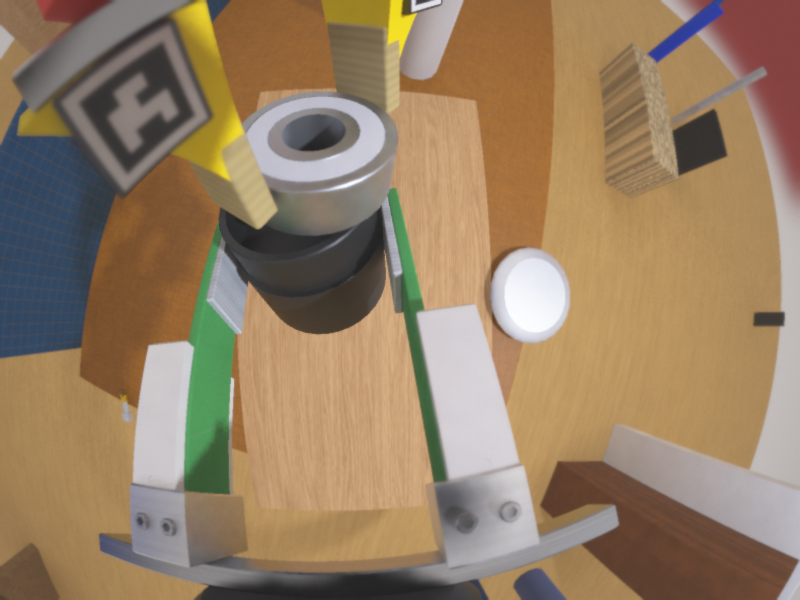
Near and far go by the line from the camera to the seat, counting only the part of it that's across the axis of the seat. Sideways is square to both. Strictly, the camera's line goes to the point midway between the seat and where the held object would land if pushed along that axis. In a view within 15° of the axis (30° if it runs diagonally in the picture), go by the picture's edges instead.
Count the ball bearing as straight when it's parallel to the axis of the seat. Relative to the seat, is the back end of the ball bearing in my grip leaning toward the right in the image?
Yes

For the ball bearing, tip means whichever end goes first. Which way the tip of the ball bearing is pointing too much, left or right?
It points too much to the left.

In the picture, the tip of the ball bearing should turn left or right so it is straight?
right

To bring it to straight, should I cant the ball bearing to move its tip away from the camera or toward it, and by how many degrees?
Tip toward the camera, 4°

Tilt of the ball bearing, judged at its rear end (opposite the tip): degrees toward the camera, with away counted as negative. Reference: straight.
4°

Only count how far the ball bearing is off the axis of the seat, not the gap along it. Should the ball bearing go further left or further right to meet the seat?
left

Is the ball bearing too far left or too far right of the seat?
right
